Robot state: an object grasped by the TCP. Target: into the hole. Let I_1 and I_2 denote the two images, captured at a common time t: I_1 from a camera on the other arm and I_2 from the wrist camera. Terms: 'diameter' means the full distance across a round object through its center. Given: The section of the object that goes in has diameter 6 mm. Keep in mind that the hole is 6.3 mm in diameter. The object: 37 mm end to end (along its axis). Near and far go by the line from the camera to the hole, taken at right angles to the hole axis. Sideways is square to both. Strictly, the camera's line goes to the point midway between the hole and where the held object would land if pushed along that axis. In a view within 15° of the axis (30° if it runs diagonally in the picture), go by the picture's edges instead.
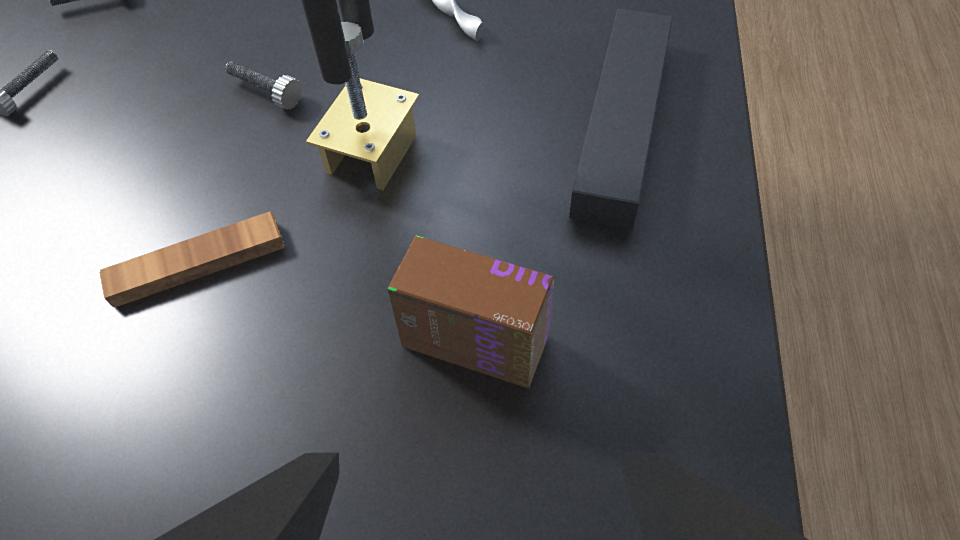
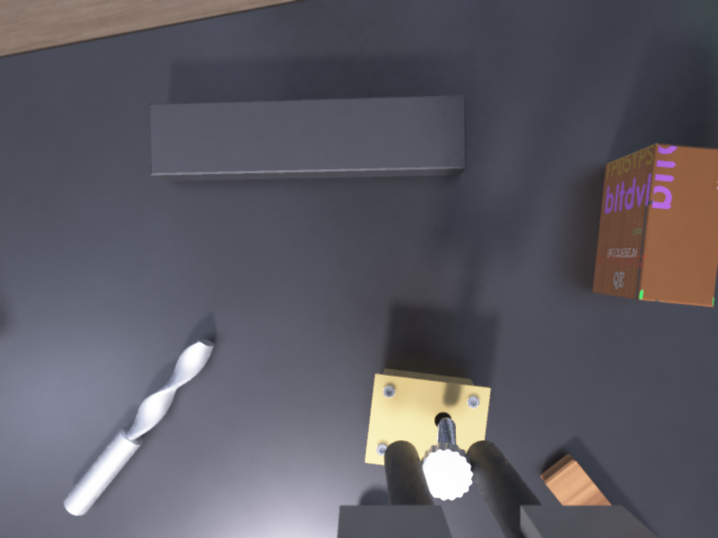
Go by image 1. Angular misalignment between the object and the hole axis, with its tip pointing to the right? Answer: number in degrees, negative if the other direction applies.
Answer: 0

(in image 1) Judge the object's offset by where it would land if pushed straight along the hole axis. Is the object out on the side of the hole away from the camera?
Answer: No

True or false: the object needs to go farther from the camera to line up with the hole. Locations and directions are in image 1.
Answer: True

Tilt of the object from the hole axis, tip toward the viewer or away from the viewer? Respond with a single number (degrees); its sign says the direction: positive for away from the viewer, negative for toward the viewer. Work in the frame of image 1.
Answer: -8

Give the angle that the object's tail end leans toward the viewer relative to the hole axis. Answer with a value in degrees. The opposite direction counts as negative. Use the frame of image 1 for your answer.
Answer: -8
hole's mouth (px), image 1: (362, 127)
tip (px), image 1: (360, 115)
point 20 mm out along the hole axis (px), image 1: (354, 90)
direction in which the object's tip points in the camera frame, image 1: [0.06, 0.65, 0.75]
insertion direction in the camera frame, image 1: [0.03, 0.55, 0.84]
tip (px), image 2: (447, 425)
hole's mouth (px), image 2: (443, 420)
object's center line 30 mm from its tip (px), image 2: (446, 463)
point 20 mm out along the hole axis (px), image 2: (450, 439)
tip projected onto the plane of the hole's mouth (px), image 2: (444, 419)
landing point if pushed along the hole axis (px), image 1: (363, 128)
